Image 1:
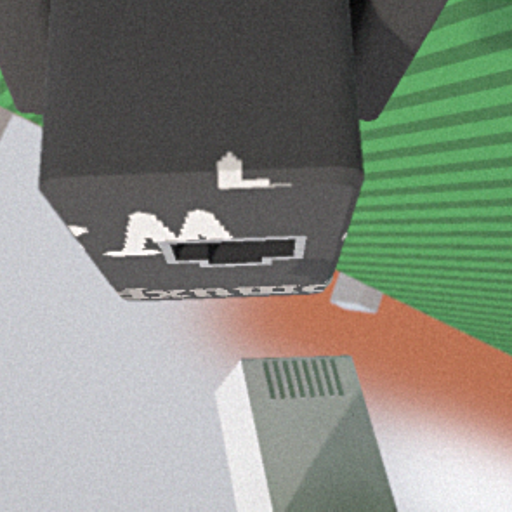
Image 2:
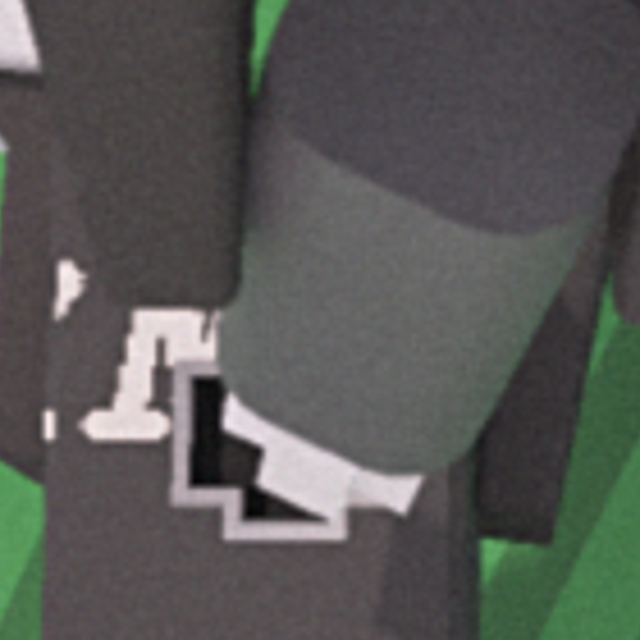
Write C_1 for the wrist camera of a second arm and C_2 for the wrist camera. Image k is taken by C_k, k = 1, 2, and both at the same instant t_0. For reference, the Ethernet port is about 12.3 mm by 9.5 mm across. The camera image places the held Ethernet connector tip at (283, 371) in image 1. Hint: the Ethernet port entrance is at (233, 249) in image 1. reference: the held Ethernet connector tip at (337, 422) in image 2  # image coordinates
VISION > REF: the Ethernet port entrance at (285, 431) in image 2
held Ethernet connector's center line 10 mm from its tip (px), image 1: (309, 480)
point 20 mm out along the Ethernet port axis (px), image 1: (239, 466)
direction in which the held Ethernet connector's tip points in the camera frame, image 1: [-0.21, -0.74, 0.64]
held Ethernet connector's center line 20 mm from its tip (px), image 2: (376, 310)
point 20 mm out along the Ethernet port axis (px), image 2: (245, 425)
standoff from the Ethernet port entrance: 1.19 cm
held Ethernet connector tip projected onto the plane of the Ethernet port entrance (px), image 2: (354, 426)
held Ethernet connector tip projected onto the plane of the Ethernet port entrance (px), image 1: (277, 247)
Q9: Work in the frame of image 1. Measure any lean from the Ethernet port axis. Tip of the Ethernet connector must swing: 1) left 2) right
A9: 2
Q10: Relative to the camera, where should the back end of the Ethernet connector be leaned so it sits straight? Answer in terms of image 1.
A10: Away from the camera
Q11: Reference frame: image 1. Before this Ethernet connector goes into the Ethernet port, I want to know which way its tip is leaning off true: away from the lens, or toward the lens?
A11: Away from the lens
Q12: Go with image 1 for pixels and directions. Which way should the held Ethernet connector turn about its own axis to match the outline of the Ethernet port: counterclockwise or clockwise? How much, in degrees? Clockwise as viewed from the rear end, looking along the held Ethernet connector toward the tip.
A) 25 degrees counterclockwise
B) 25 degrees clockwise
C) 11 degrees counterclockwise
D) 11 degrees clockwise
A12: A
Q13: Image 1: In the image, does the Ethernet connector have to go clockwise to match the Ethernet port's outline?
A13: No.
